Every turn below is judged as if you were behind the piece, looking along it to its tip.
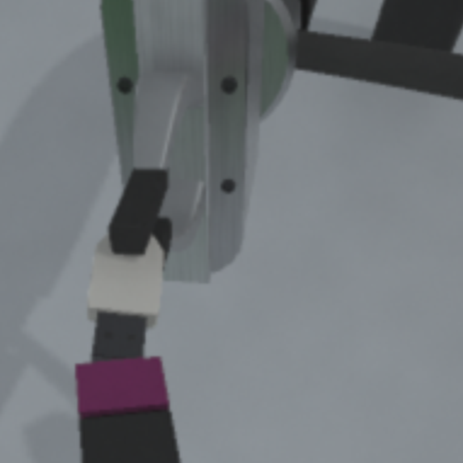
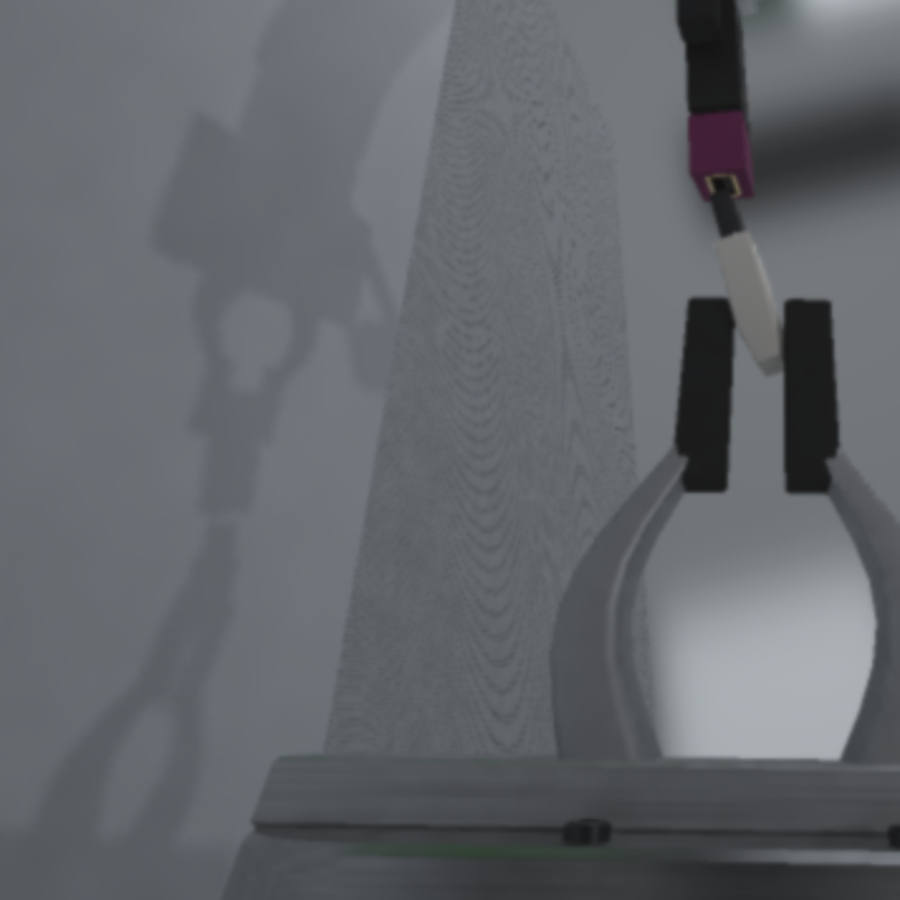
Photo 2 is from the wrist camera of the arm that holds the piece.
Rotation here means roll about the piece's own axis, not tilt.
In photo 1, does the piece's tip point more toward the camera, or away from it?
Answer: toward
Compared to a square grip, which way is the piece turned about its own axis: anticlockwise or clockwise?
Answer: anticlockwise
